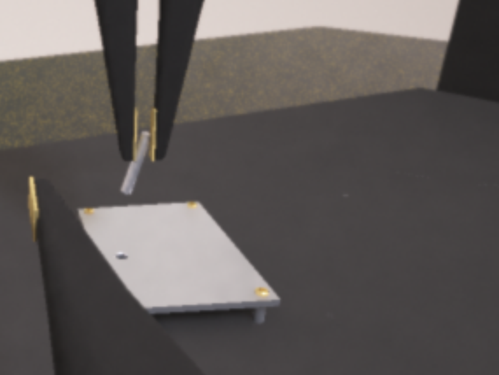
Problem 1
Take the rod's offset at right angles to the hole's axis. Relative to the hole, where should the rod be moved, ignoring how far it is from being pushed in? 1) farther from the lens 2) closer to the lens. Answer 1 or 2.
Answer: 1
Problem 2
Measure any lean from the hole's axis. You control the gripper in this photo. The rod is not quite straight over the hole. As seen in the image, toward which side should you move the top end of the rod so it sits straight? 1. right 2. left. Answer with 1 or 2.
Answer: 2
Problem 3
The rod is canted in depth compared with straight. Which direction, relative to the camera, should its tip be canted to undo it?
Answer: Away from the camera
